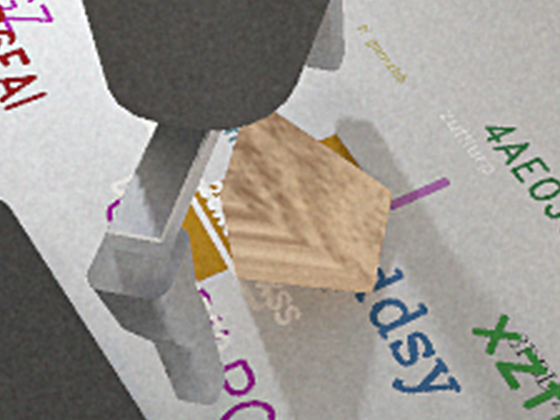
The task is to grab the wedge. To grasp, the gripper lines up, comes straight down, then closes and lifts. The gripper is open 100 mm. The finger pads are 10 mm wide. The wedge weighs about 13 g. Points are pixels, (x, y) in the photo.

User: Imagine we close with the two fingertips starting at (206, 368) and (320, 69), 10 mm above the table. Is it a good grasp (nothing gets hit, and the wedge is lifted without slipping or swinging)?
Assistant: Yes
